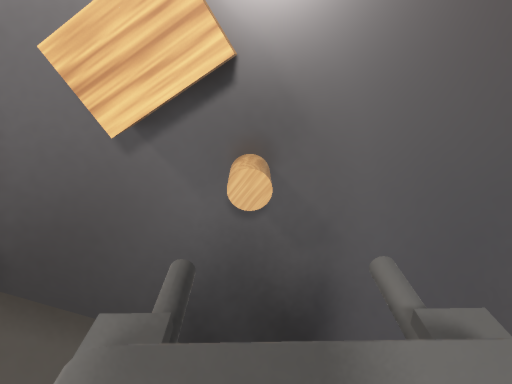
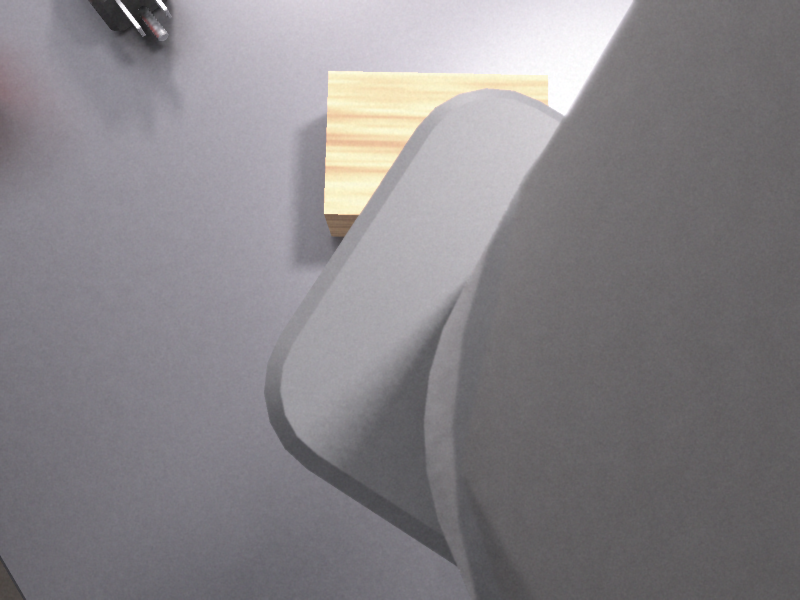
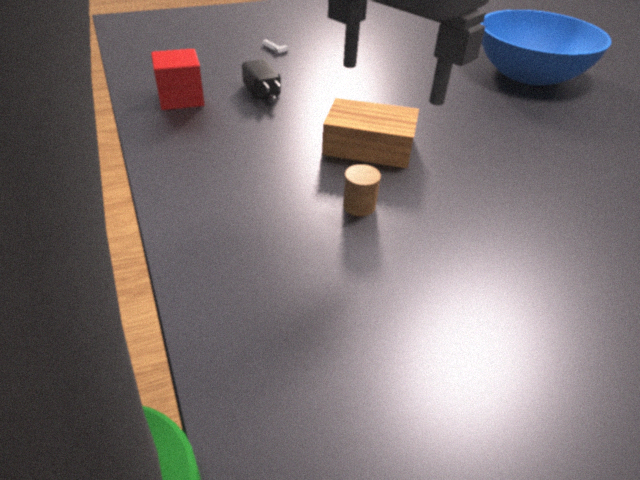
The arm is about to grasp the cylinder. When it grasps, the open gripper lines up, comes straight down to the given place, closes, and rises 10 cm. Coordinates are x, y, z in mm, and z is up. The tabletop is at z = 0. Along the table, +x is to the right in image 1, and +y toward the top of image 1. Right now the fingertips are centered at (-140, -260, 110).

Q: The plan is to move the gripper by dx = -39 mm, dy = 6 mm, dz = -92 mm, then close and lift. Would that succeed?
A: No

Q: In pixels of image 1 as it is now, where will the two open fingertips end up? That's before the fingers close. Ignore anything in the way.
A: (157, 172) and (259, 171)

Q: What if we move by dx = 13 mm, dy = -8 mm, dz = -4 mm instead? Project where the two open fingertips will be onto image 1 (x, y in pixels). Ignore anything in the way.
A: (233, 279) and (395, 276)

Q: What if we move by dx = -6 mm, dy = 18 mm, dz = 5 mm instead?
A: (172, 233) and (364, 230)

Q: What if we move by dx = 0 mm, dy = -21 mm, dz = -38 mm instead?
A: (211, 257) and (337, 255)

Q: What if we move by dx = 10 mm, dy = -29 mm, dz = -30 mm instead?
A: (230, 280) and (359, 278)

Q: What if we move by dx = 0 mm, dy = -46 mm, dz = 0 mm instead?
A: (203, 357) and (353, 354)

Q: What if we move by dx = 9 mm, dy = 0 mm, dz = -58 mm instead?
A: (230, 202) and (349, 201)

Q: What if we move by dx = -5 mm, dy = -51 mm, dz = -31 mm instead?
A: (202, 312) and (325, 310)

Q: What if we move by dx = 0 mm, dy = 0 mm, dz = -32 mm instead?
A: (208, 226) and (345, 224)
